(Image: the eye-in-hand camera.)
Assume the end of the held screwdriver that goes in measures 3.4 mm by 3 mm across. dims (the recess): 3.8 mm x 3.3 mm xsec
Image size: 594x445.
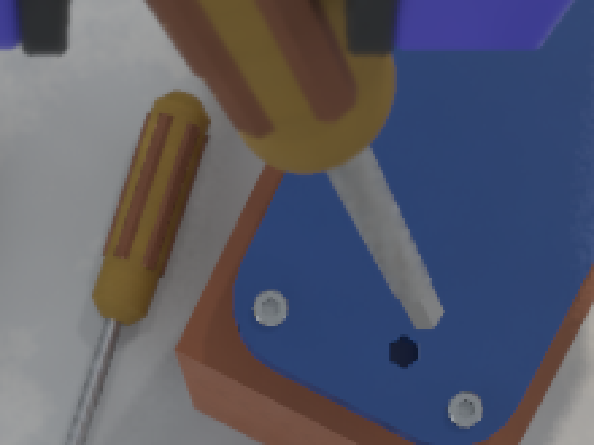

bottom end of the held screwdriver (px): (425, 313)
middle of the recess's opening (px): (404, 351)
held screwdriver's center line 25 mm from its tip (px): (384, 230)
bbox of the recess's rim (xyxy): [389, 336, 418, 367]
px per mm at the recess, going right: 8.5
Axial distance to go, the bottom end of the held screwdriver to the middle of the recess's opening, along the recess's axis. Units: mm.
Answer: Unclear when looking along the axis: probably 40 to 62 mm. A side view would settle it.
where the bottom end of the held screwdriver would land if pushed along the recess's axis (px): (383, 361)
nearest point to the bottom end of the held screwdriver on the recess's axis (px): (451, 300)
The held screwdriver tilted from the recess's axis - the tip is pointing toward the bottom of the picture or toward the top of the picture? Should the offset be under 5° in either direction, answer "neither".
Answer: down
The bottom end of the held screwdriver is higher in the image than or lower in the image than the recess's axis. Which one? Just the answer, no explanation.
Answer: lower
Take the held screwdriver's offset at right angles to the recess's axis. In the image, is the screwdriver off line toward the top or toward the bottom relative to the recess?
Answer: Toward the bottom
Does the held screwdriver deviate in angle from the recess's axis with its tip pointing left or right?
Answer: right
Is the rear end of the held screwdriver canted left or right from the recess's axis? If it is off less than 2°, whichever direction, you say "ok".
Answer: left
